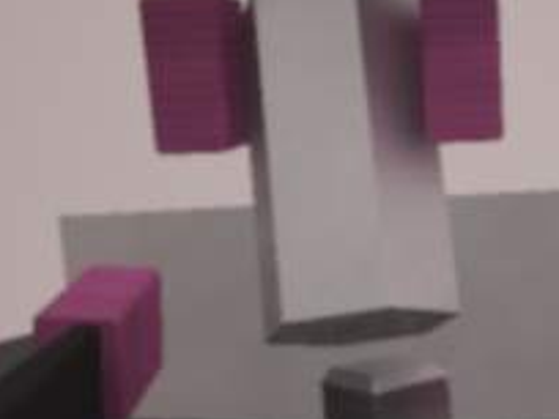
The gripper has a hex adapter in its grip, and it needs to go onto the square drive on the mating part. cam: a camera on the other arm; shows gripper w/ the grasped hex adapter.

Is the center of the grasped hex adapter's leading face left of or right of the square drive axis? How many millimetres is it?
left, 2.5 mm

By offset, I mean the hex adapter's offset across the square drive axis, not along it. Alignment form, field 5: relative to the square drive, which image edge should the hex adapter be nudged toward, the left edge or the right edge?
Right edge

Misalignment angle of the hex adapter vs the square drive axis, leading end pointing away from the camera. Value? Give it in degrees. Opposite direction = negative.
-19

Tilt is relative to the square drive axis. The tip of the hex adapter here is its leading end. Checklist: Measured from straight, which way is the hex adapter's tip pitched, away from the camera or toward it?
The tip is pitched 19° toward the camera.
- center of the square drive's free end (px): [383, 364]
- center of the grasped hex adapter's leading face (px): [361, 330]
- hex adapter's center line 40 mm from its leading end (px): [332, 47]
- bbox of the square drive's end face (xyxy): [328, 353, 439, 377]
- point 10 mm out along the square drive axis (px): [377, 290]
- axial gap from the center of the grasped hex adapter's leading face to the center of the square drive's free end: 5.1 mm
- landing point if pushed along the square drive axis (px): [364, 368]
